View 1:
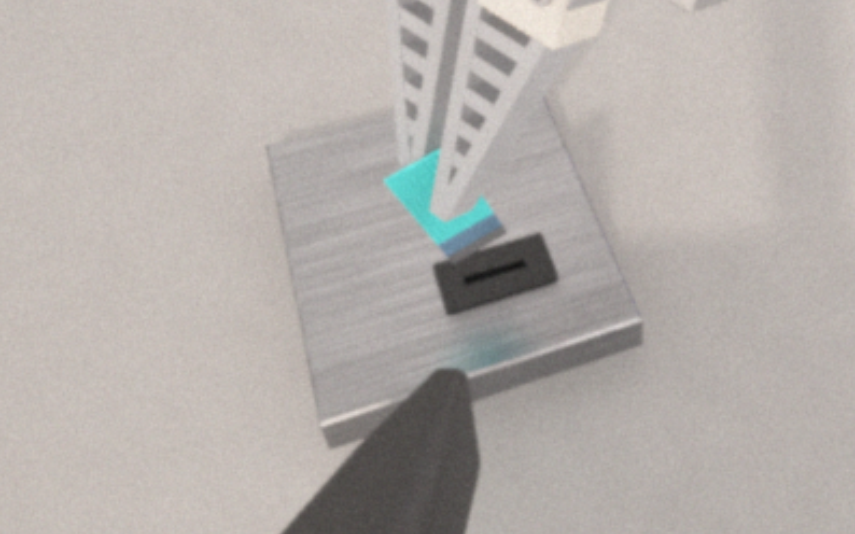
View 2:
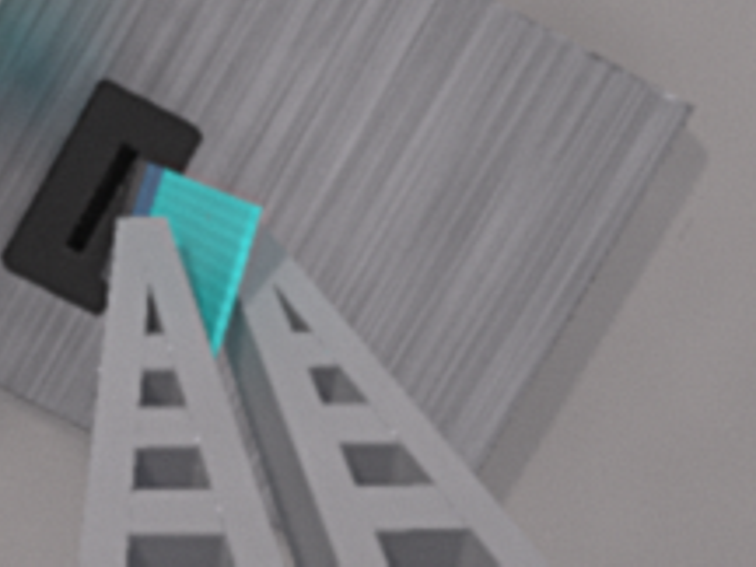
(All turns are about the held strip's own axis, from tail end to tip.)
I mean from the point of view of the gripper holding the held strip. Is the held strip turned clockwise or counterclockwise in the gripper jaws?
clockwise
